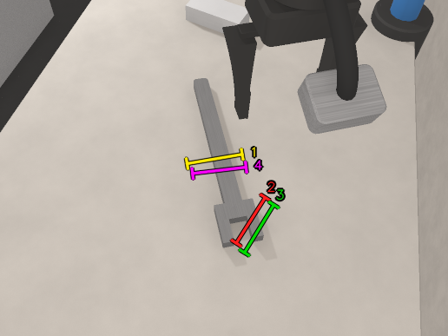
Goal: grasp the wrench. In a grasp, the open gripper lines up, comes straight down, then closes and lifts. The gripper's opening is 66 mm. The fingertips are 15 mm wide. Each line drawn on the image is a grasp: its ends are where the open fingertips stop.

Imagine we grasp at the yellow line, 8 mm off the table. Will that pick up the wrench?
Yes
